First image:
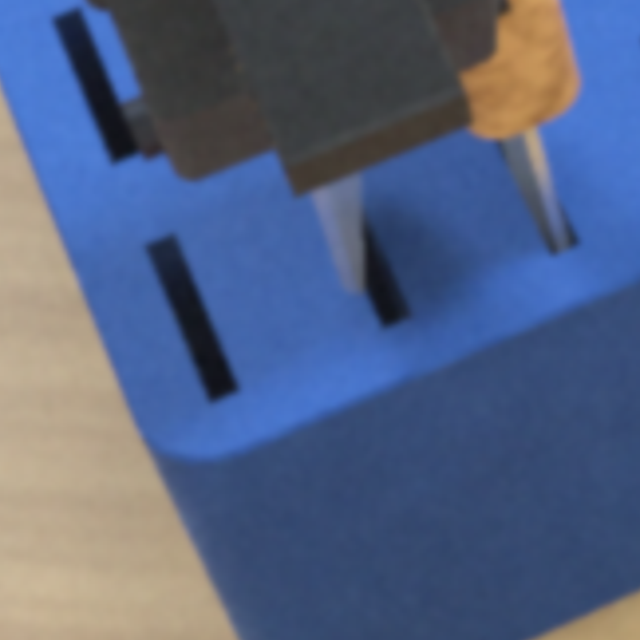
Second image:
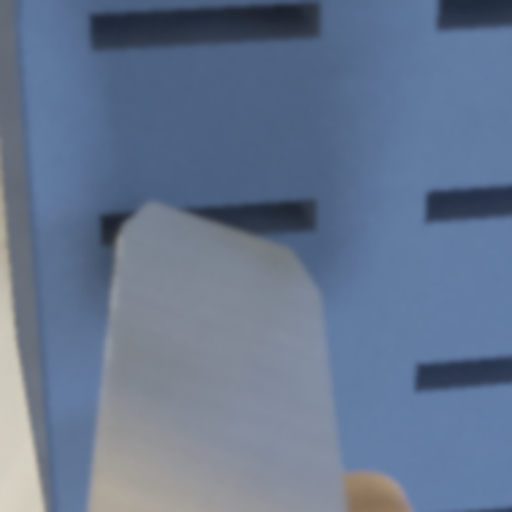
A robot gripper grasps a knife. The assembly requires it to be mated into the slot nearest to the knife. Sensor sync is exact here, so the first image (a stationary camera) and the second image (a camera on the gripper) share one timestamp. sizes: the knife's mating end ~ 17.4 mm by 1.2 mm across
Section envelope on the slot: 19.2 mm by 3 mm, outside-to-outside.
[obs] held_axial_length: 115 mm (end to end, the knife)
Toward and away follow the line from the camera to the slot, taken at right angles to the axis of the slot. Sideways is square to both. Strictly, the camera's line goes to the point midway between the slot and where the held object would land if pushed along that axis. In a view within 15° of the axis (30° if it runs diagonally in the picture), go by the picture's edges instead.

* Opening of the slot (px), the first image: (362,244)
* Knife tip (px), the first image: (359,232)
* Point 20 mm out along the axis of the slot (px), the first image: (323,136)
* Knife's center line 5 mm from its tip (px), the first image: (352,212)
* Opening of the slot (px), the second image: (209,222)
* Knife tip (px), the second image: (219,228)
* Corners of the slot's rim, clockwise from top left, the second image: (99,214), (317,198), (316,231), (100,247)
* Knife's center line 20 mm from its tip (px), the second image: (221,329)
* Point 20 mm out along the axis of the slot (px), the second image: (250,319)
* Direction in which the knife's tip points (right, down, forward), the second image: [-0.01, -0.58, 0.81]
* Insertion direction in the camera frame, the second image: [-0.17, -0.57, 0.80]
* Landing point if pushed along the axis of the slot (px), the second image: (217,223)
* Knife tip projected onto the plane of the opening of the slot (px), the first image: (361,238)
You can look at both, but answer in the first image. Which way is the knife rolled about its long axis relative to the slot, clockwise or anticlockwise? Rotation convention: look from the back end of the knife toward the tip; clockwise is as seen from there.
Clockwise
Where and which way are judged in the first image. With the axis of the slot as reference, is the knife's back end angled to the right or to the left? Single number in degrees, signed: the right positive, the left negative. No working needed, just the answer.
1
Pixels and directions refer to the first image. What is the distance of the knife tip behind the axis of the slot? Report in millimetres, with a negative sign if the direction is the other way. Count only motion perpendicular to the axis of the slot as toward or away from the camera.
0.7
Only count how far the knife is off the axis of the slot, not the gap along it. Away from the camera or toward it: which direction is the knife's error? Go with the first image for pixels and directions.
Away from the camera.
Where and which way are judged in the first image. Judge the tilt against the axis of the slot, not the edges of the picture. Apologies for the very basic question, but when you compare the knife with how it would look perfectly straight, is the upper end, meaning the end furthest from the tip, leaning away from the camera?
No
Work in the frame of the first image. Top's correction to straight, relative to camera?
9° away from the camera.
